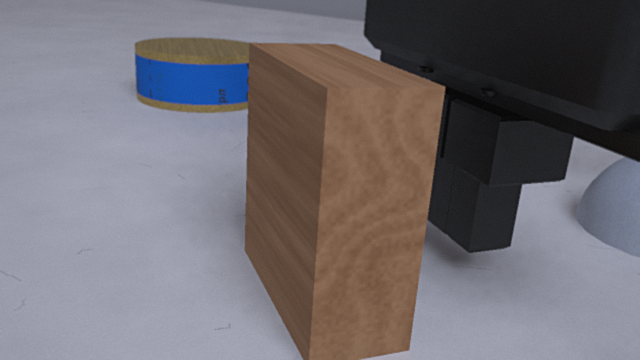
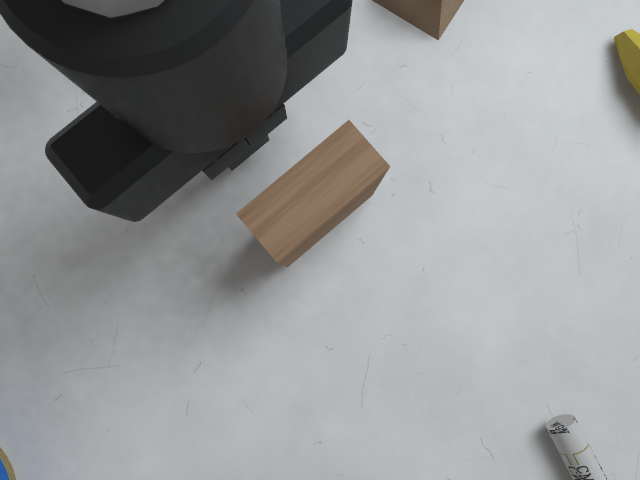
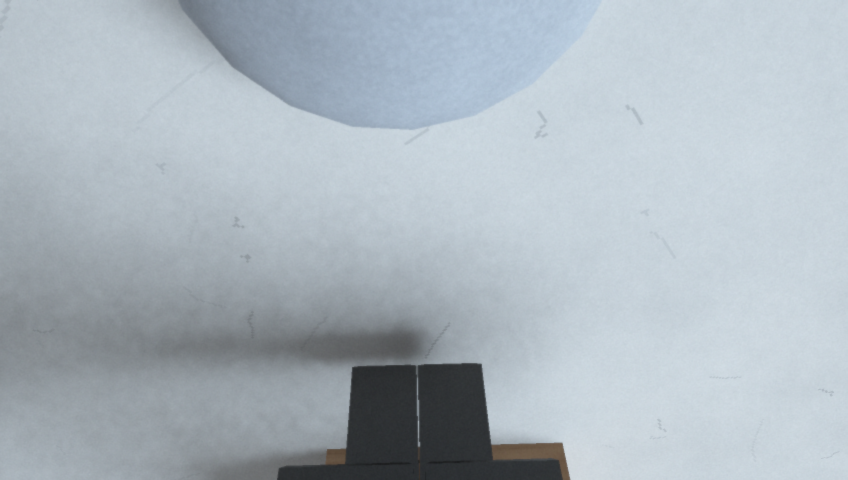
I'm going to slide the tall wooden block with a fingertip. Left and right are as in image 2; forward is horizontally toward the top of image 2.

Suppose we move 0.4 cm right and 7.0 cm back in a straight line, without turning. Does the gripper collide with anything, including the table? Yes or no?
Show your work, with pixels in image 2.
Path of the gripper's tip: (242, 146) to (246, 269)
Height above the table: 1.0 cm to 1.0 cm
After 3.2 cm, the body of the gripper hits the tall wooden block at (236, 215).
Answer: Yes
